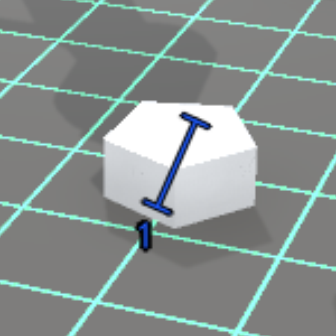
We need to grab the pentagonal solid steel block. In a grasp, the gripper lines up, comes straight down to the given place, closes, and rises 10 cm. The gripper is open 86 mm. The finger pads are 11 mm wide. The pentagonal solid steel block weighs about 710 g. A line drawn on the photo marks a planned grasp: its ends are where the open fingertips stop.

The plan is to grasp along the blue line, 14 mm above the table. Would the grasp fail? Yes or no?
No
